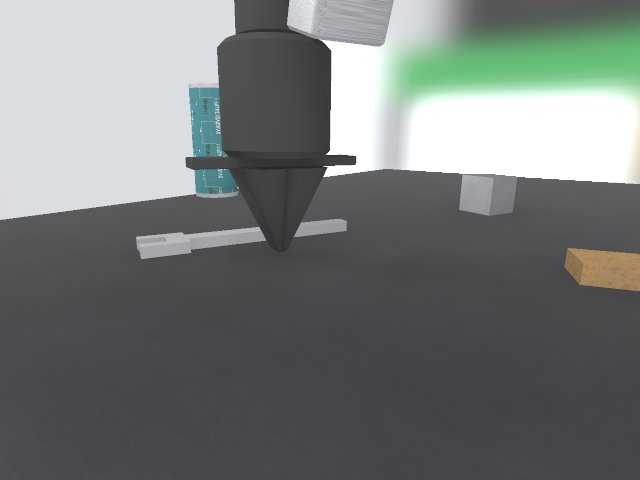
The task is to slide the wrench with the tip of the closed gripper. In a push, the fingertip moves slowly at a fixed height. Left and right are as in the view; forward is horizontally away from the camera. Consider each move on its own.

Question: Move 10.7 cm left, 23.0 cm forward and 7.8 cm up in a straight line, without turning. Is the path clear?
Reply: No

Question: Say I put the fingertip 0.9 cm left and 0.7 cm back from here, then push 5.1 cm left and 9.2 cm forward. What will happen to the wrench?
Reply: It slides, and turns clockwise by about 30° (seen from above).

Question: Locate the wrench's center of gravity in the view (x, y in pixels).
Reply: [244, 235]

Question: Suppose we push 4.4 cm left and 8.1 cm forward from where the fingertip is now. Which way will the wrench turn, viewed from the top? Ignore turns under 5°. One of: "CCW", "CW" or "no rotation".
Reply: CCW

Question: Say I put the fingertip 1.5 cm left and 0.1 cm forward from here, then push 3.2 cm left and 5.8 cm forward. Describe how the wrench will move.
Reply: It slides, and turns clockwise by about 25° (seen from above).

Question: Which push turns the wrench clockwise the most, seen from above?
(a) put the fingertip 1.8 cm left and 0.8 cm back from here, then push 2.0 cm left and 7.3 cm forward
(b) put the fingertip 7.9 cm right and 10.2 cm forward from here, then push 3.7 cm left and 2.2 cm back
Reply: (a)

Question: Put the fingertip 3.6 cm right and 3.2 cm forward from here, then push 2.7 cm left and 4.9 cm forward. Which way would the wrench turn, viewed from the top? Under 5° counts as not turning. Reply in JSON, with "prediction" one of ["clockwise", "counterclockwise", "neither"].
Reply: {"prediction": "counterclockwise"}

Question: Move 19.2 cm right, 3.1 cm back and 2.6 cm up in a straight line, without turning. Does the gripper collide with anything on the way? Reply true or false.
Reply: false

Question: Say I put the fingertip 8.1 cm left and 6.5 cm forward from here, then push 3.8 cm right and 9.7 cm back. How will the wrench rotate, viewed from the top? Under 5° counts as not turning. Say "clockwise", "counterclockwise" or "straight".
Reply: counterclockwise

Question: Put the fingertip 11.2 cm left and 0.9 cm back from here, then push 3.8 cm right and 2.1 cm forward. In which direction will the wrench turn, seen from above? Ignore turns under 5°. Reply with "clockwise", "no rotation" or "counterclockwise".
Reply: no rotation

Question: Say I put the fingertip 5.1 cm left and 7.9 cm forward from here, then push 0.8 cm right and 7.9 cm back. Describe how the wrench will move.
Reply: It slides, and turns counterclockwise by about 25° (seen from above).

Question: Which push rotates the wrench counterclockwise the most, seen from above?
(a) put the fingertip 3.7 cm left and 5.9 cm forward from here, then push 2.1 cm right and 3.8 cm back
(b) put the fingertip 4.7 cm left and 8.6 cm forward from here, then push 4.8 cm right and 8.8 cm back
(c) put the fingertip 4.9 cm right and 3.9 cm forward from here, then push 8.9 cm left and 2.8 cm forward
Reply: (c)
